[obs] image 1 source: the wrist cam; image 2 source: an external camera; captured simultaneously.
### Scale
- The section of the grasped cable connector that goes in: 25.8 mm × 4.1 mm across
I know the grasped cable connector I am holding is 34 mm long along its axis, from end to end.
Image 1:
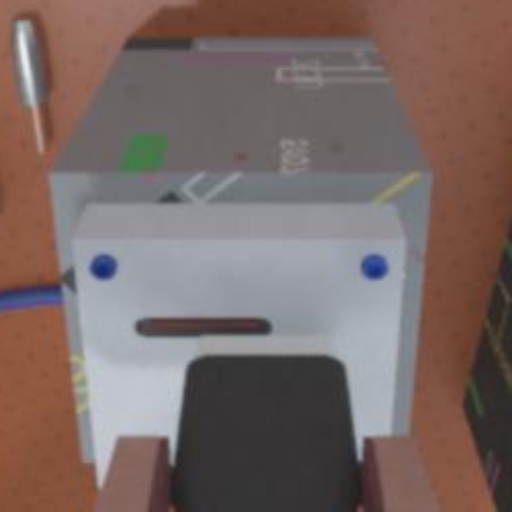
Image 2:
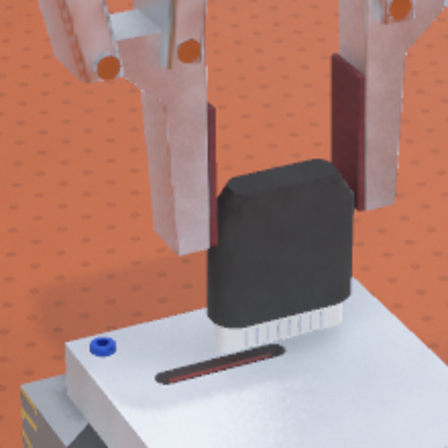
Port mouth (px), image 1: [203, 327]
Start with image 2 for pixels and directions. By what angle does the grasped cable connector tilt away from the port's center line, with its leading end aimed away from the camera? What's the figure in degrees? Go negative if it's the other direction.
3
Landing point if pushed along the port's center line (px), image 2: [278, 349]
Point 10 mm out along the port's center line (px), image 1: [198, 370]
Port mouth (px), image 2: [220, 364]
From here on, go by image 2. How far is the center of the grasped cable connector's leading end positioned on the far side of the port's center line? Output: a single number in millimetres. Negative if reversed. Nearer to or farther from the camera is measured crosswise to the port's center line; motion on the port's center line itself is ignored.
5
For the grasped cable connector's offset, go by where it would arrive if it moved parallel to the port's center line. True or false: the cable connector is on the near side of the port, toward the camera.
False
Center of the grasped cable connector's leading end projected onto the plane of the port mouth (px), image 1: [265, 329]
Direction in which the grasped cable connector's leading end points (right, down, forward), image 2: [0.00, 0.92, 0.39]
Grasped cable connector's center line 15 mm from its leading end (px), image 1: [266, 417]
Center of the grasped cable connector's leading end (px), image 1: [265, 343]
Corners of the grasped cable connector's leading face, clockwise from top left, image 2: [212, 343], [333, 313], [344, 324], [222, 355]
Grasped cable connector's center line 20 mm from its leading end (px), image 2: [280, 240]
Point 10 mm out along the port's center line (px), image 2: [219, 316]
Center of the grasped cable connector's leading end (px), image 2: [278, 333]
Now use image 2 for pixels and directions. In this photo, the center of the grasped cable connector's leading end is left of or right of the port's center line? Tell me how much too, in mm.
11 mm right
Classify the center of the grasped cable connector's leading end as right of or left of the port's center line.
Right
